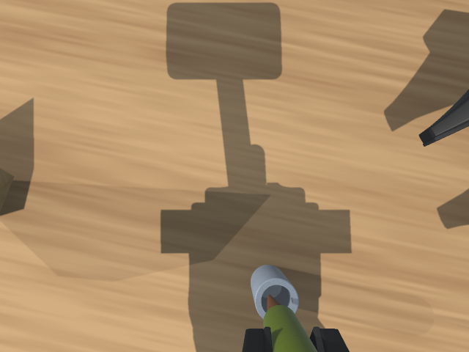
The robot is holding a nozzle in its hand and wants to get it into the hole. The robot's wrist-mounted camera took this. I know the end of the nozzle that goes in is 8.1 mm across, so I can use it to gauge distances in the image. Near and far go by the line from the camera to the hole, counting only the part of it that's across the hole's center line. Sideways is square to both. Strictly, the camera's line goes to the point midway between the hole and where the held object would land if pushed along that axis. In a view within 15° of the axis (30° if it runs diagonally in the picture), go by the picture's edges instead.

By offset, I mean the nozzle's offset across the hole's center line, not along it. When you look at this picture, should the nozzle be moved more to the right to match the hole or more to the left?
right

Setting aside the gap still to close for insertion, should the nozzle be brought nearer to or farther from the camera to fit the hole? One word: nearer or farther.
farther

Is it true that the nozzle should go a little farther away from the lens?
Yes

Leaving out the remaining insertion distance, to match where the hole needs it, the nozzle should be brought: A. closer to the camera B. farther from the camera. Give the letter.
B
